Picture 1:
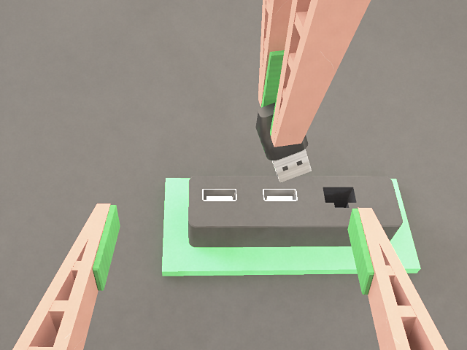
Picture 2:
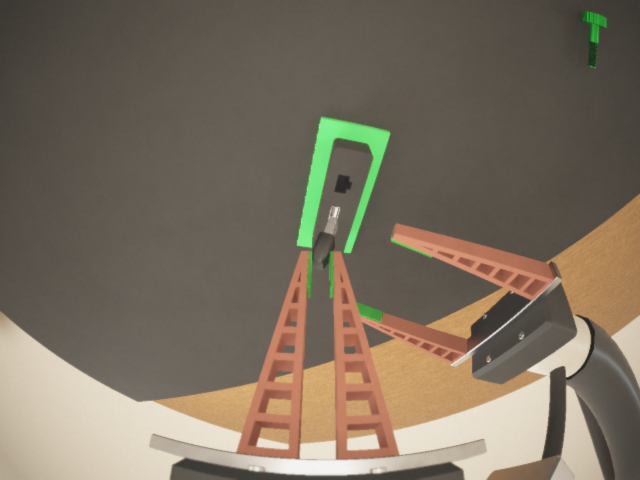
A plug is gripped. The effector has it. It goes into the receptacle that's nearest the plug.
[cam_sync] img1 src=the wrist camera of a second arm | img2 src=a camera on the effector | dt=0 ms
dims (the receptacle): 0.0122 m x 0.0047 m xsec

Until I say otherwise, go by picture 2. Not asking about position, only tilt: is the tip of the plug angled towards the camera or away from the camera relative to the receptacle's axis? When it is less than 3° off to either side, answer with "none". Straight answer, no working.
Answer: towards
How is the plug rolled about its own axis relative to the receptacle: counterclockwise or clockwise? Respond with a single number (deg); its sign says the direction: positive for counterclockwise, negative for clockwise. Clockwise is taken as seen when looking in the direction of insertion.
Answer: 10
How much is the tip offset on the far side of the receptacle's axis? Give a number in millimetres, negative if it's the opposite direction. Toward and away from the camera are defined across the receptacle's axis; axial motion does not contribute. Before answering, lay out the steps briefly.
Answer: Picture 2: tip at (333, 222), receptacle at (333, 215)
Picture 1: tip at (294, 173), receptacle at (280, 194)
Let g be the gap along the axis, d the offset away from picture 2's camera, and s the offset to the right in picture 2
s ≈ -0.2 mm
In picture 2 it looks 4.3 mm out along the axis: 0.58 g + 0.81 d = 4.3
In picture 1 it looks 8.7 mm out along the axis: 0.56 g - 0.44 d - 0.7 s = 8.7
Solving: g = 12.5 mm, d = -3.6 mm
Answer: -3.6
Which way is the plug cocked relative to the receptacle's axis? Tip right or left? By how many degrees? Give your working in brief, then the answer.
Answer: Tip at (333, 222)
20 mm back along its center line: (323, 251)
If it were straight, that would be at (334, 245)
The difference has a component of 12.3 px left
At about 1.84 px/mm, that's 12.3 / 1.84 = 6.7 mm
Its back end leans asin(6.7 / 20) = 20° that way, so its tip points right
Answer: 20° right
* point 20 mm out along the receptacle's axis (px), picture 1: (288, 163)
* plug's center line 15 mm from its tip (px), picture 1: (284, 141)
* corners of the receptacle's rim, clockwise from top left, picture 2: (332, 206), (339, 208), (335, 223), (328, 222)
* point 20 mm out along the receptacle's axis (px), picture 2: (334, 235)
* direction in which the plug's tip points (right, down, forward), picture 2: [0.32, -0.80, 0.50]
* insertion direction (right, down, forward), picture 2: [0.01, -0.63, 0.77]
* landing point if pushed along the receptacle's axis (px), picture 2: (333, 210)
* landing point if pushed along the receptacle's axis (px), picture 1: (288, 192)
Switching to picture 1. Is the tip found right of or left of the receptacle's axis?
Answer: right
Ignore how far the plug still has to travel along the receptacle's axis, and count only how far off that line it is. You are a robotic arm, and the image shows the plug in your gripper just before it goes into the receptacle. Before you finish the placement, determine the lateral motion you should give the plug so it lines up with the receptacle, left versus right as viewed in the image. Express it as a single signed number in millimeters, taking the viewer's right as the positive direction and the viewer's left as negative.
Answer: -3.0 mm
